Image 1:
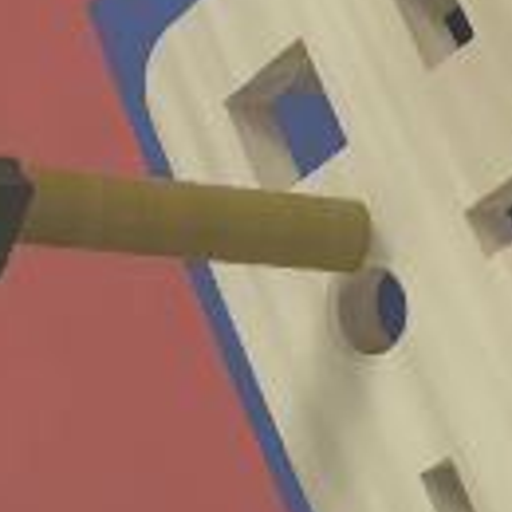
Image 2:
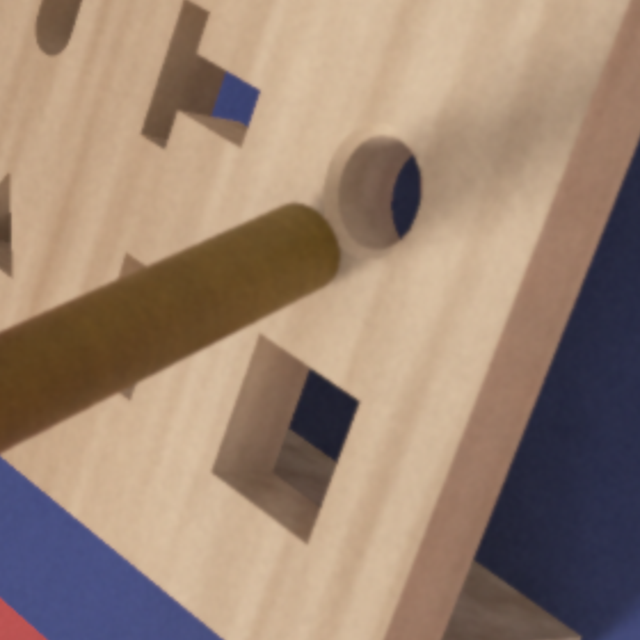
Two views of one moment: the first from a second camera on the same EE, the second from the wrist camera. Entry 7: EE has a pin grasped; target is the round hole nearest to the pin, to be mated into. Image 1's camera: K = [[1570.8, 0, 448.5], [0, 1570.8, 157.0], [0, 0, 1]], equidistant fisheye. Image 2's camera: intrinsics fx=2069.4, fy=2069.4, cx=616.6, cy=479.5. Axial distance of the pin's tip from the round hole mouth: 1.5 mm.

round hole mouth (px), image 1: [365, 310]
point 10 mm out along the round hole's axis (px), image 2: [277, 176]
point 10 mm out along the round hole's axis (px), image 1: [296, 318]
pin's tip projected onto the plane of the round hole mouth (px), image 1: [364, 235]
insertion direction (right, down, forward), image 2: [0.60, 0.00, 0.80]
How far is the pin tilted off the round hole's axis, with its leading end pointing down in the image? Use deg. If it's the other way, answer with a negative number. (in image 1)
9
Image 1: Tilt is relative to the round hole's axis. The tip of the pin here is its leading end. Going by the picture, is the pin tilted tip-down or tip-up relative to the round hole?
tip-down
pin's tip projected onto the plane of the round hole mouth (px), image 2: [316, 248]
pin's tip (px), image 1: [353, 236]
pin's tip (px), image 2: [302, 246]
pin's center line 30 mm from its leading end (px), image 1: [54, 207]
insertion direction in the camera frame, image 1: [0.60, 0.00, 0.80]
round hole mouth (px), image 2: [372, 191]
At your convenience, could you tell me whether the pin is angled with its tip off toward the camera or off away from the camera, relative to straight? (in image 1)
Toward
